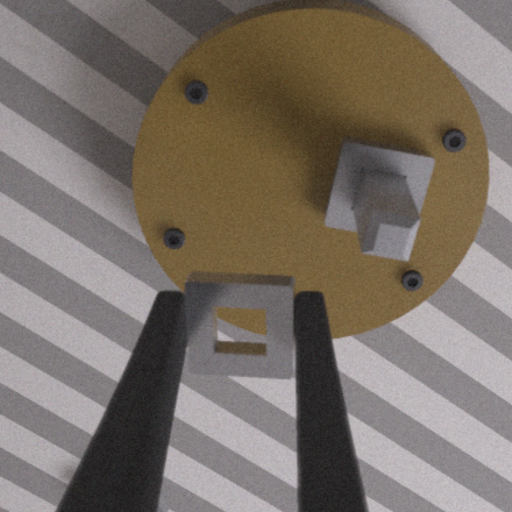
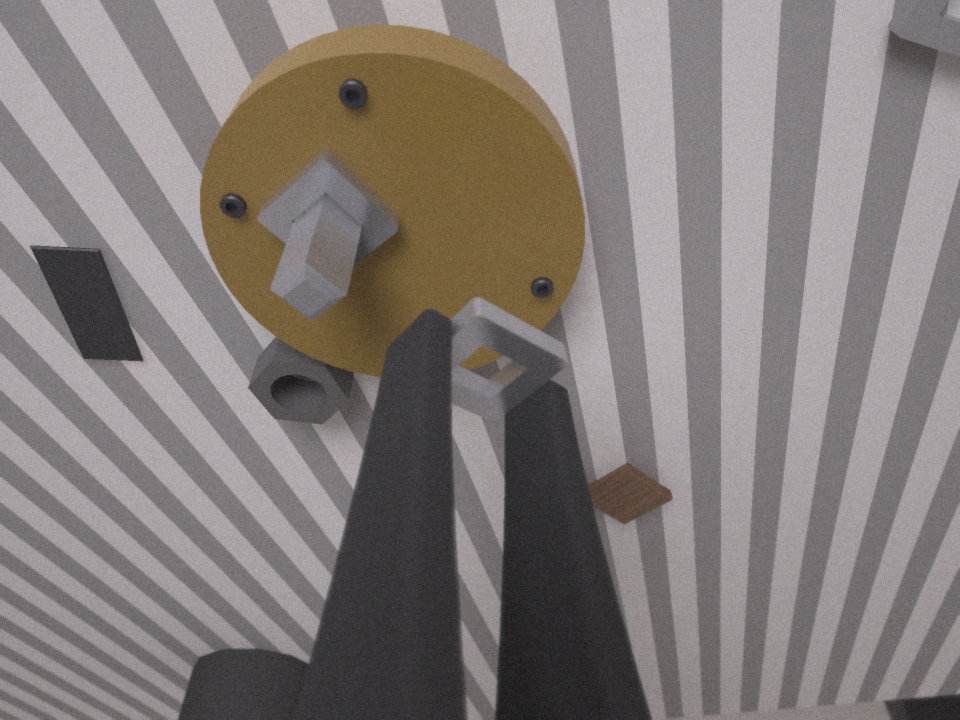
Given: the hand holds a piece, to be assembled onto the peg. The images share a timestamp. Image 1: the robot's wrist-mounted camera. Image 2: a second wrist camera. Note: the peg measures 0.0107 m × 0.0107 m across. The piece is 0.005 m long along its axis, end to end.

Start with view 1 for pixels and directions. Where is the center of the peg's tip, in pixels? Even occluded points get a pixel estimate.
(391, 239)
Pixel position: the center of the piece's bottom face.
(242, 319)
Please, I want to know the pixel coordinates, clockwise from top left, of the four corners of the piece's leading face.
(188, 270), (295, 275), (294, 366), (193, 360)
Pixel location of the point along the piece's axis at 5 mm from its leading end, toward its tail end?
(239, 331)
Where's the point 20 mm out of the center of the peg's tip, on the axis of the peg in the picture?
(404, 284)
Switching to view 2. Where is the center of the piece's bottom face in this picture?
(484, 353)
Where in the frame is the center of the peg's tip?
(306, 298)
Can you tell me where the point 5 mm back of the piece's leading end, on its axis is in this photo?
(486, 373)
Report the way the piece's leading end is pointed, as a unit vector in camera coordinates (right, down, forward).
[-0.07, -0.74, 0.66]
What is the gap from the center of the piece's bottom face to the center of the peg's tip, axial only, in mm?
7.3
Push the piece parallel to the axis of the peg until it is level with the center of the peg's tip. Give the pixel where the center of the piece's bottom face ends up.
(484, 329)
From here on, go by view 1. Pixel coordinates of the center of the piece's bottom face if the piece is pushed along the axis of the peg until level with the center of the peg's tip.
(244, 302)
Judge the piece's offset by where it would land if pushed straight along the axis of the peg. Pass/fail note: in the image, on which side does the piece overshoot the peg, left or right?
Left
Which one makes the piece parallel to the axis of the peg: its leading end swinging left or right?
left
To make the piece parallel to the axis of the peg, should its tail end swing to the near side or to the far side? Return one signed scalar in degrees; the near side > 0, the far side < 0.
-1
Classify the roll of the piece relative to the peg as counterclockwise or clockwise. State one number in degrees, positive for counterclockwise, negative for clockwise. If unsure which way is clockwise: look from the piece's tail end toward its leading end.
+11
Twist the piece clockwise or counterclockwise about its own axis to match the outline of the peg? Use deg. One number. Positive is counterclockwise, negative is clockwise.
-11
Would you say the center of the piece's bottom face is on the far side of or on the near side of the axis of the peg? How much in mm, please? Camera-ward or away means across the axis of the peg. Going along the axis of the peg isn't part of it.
13.1 mm to the far side
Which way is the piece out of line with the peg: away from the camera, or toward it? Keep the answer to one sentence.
It is out of line away from the camera.
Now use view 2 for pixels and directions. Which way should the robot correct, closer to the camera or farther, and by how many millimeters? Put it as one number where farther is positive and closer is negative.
-1.6 mm
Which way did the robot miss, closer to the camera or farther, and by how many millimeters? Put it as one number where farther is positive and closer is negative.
+1.6 mm
